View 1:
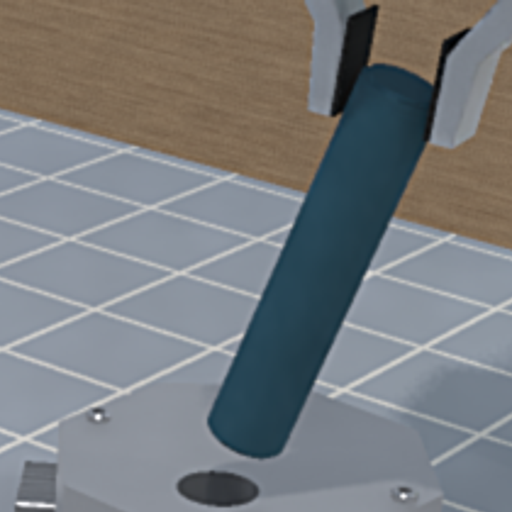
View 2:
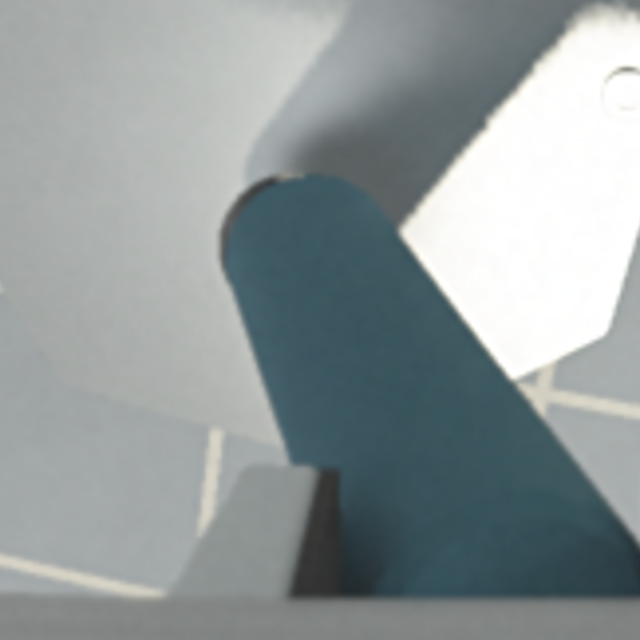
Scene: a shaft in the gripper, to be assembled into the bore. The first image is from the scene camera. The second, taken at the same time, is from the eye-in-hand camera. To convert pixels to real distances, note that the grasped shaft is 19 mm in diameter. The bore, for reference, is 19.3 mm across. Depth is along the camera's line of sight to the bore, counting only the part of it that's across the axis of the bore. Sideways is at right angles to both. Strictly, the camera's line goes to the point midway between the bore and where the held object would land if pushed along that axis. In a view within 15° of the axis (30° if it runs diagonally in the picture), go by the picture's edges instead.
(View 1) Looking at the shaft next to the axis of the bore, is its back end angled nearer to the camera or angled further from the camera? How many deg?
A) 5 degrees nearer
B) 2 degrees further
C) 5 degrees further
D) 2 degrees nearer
A
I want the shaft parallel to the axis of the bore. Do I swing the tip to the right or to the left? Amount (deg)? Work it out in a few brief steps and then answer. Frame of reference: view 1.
Tip at [243, 437]
50 mm back along its center line: [327, 252]
If it were straight, that would be at [261, 231]
The difference has a component of 68.0 px to the right
At about 4.55 px/mm, that's 68.0 / 4.55 = 14.9 mm
Its back end leans asin(14.9 / 50) = 17° that way, so its tip points to the left
Answer: Right, 17 degrees
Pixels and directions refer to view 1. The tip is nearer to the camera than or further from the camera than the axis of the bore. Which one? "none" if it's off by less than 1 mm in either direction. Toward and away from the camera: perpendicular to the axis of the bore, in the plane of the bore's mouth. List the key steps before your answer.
View 1: tip at [243, 437], bore at [217, 488]
View 2: tip at [309, 255], bore at [297, 251]
Let g be the gap along the axis, d the offset away from view 1's camera, and s the offset to the right in view 1
s ≈ 4.9 mm
In view 1 it looks 12.2 mm out along the axis: 0.91 g + 0.42 d = 12.2
In view 2 it looks 1.4 mm across the axis (right is positive): -0.81 d + 0.58 s = 1.4
Solving: g = 12.6 mm, d = 1.8 mm
Answer: Further
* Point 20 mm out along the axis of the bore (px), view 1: [224, 409]
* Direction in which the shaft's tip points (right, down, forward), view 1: [-0.33, 0.78, 0.53]
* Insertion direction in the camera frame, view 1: [-0.05, 0.88, 0.46]
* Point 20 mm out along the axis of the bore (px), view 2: [263, 306]
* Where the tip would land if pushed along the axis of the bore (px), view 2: [328, 223]
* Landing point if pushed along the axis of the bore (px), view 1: [239, 487]
